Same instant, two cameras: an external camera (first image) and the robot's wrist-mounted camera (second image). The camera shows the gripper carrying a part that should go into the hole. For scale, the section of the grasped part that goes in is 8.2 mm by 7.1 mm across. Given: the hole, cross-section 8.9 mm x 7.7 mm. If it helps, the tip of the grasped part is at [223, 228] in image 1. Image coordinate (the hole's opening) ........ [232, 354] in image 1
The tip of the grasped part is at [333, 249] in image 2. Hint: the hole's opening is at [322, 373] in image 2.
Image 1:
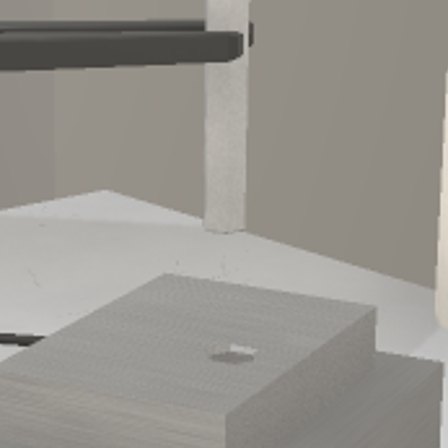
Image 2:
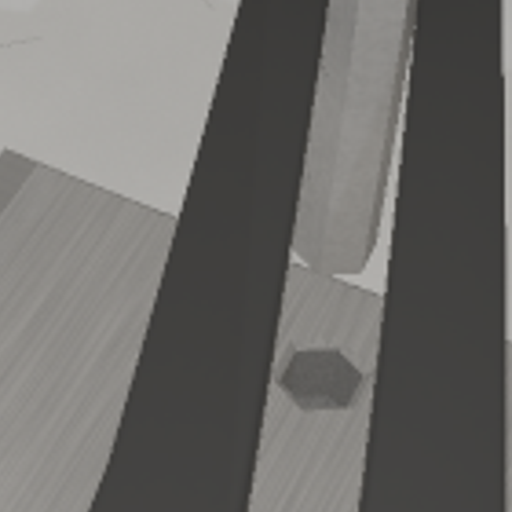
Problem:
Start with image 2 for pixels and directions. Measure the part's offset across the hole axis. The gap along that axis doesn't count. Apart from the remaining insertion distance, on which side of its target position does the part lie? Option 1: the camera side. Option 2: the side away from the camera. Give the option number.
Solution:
1

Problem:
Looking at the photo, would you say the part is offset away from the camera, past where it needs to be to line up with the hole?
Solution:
No

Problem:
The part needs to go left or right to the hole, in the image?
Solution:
Right

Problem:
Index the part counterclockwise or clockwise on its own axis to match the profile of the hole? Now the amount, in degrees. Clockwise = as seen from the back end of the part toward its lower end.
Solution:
clockwise, 2°
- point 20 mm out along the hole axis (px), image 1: [234, 249]
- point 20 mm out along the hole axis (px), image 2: [341, 255]
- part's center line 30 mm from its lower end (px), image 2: [367, 27]
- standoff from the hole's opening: 23.4 mm
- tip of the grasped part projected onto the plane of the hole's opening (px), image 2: [311, 388]
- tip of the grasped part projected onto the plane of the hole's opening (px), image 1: [221, 351]
